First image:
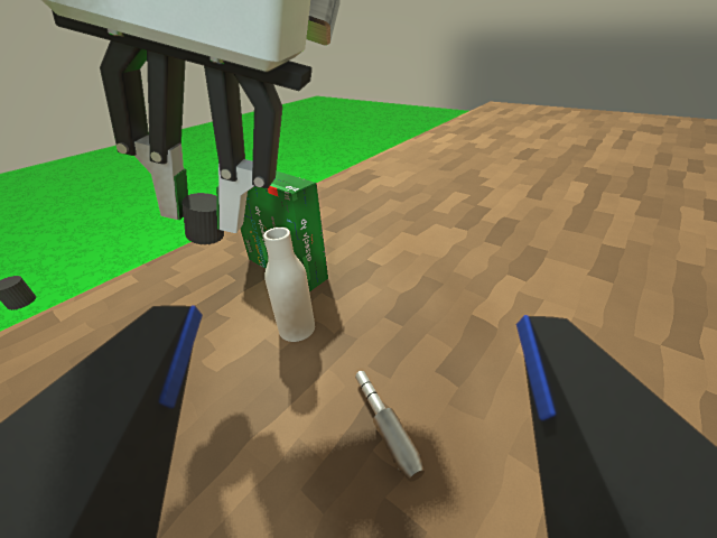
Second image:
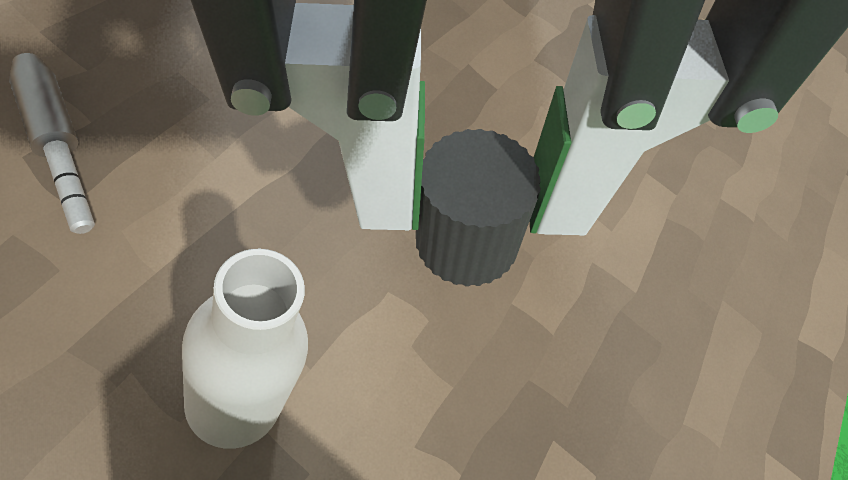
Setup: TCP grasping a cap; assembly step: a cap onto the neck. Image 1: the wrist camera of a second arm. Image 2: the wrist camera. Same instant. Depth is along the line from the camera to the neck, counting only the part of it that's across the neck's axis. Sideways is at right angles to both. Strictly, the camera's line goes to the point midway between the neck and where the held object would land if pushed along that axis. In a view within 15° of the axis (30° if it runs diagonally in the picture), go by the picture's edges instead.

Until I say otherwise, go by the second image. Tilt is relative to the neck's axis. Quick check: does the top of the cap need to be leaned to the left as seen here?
No.

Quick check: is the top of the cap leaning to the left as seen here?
Yes.

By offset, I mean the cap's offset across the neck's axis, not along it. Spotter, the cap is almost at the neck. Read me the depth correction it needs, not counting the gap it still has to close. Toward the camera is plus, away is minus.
+25.1 mm

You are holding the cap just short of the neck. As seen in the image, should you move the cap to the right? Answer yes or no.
No

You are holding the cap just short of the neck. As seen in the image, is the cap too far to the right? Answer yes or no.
Yes

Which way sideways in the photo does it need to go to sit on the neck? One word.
left
